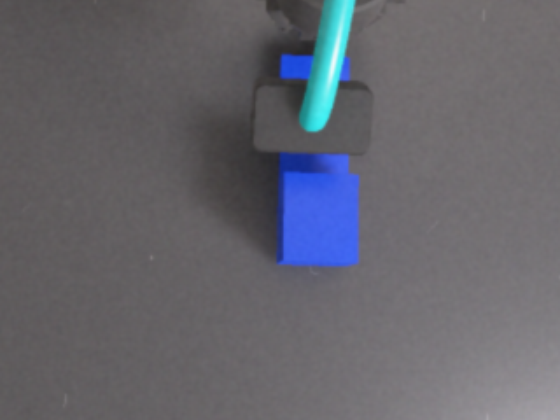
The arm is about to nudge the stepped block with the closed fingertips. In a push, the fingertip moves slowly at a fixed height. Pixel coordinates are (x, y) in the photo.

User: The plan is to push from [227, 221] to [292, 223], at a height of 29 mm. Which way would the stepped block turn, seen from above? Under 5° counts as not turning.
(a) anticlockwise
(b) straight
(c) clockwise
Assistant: a
